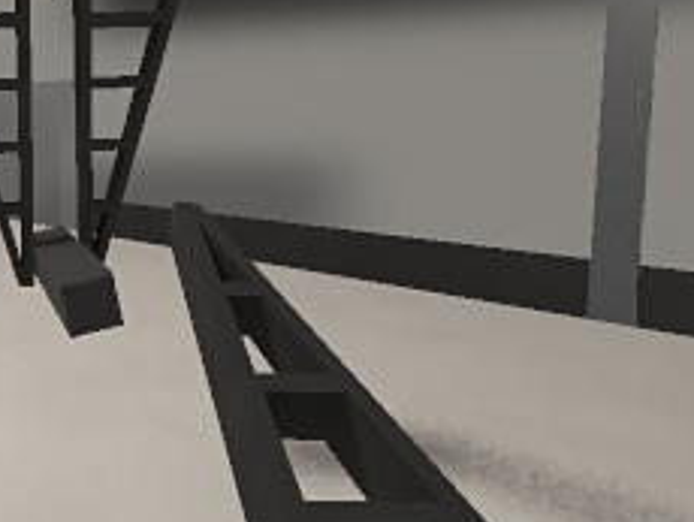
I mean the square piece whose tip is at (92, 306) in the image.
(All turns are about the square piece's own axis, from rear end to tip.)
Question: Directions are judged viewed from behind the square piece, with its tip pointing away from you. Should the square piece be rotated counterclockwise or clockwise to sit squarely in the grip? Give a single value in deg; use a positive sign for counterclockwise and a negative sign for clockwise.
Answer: 12
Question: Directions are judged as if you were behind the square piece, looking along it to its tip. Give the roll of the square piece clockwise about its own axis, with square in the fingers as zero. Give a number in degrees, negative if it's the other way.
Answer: 12
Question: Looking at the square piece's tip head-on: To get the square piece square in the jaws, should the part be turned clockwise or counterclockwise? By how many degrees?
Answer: clockwise, 12 degrees
